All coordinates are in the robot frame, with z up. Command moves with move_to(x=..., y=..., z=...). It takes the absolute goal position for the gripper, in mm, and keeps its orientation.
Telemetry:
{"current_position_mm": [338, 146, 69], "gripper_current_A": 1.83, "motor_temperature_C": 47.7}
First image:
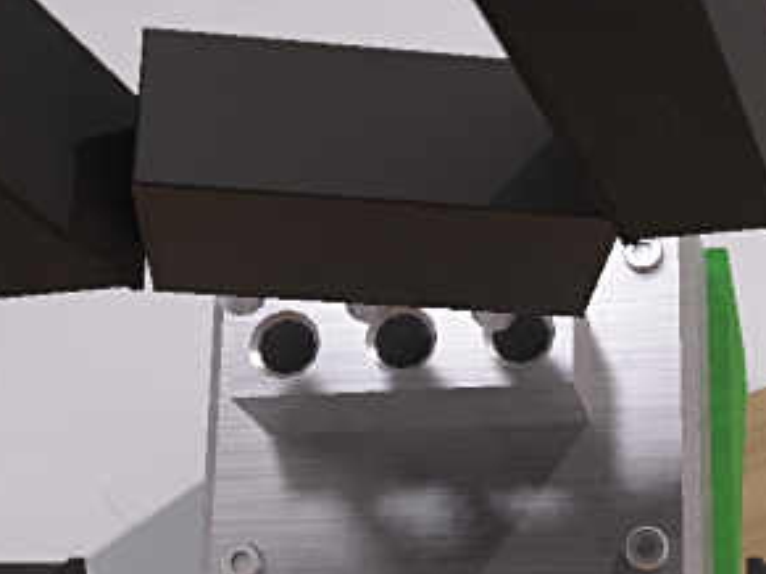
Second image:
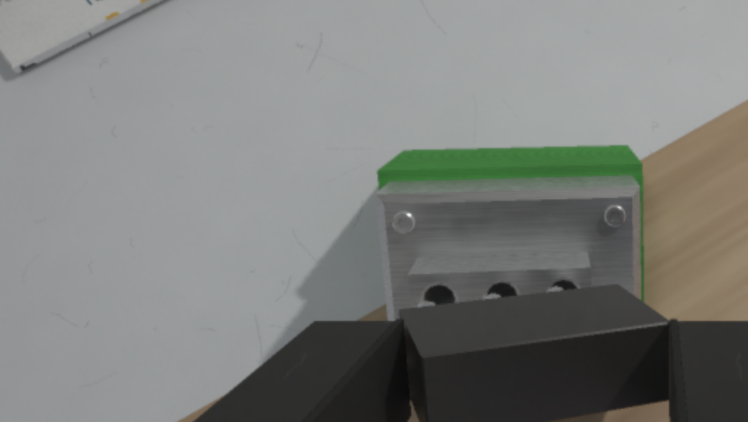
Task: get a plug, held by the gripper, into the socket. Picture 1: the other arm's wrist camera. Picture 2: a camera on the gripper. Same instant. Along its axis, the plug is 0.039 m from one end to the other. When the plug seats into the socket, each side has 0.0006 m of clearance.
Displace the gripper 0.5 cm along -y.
move_to(x=338, y=141, z=69)
